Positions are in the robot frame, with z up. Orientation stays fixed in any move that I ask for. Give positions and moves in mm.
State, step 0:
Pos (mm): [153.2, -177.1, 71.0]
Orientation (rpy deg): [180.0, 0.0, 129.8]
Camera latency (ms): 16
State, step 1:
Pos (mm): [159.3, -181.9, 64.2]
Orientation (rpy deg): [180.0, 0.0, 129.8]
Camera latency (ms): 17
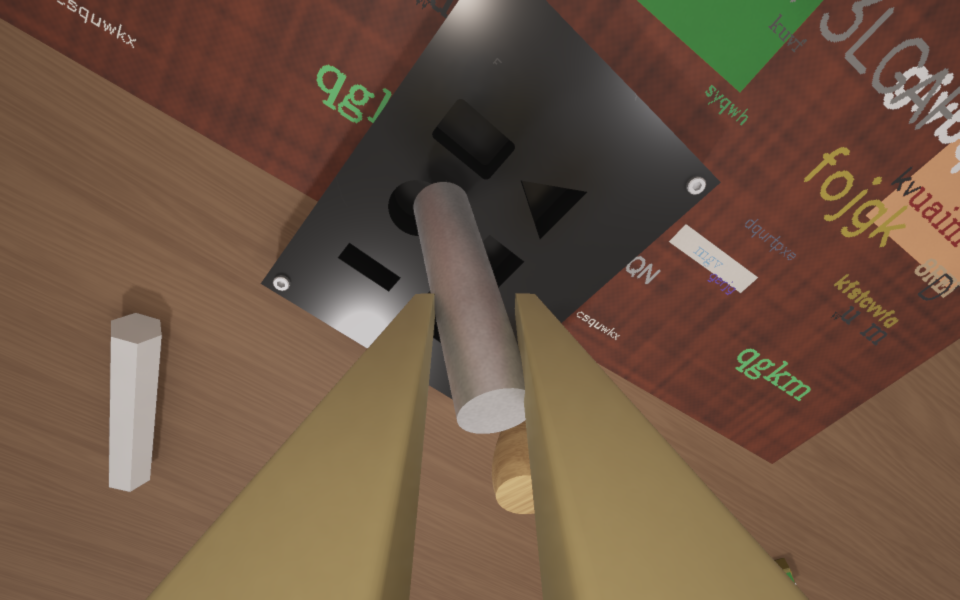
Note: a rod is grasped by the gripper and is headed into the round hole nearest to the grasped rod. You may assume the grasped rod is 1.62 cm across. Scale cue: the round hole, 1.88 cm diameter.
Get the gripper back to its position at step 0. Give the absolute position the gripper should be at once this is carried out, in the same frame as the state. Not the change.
[153.2, -177.1, 71.0]
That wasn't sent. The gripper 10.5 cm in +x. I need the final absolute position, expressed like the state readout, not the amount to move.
[264.3, -181.9, 64.2]
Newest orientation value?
[180.0, 0.0, 129.8]
